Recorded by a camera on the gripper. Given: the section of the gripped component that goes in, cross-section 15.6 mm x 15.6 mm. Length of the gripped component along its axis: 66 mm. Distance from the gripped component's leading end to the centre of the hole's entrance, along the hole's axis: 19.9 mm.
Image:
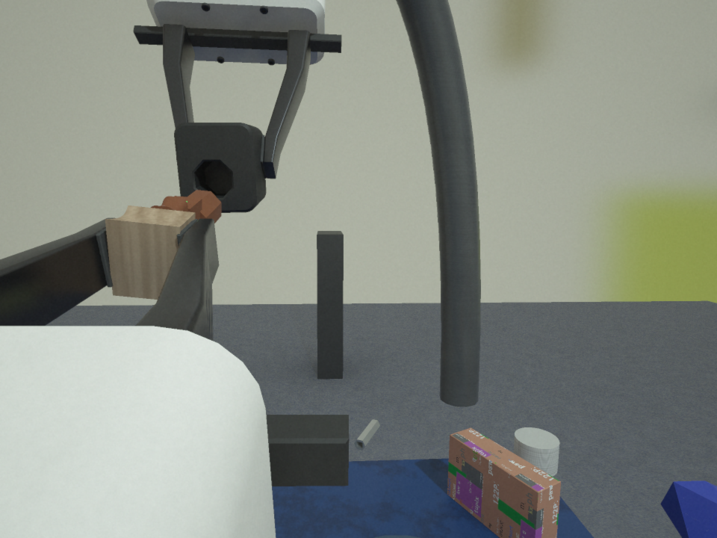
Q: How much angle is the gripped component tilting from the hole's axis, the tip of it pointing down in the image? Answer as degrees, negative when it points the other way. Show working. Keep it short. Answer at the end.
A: Tip at (204, 206)
50 mm back along its center line: (163, 245)
If it were straight, that would be at (169, 226)
The difference has a component of 18.9 px down in the image
At about 2.83 px/mm, that's 18.9 / 2.83 = 6.7 mm
Its rear end leans asin(6.7 / 50) = 8° that way, so its tip points up in the image
Final answer: -8

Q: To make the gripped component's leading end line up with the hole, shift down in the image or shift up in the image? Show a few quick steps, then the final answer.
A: Tip at (204, 206), hole at (213, 180)
Gap along the axis ≈ 19.9 mm
Pushed straight in, it lands at (214, 201)
Its miss has a component of 21.6 px down in the image
Scale that way ≈ 2.04 px/mm
Offset = 21.6 / 2.04 = 10.6 mm
Final answer: Up

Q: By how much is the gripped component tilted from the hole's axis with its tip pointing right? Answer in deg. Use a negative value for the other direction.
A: +3

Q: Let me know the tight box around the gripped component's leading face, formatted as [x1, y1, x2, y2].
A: [187, 190, 220, 222]

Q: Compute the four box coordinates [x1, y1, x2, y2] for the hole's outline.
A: [194, 161, 232, 198]

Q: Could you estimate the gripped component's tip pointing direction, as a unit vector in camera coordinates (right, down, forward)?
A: [-0.02, -0.39, 0.92]

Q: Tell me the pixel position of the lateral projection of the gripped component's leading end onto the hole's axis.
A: (203, 183)
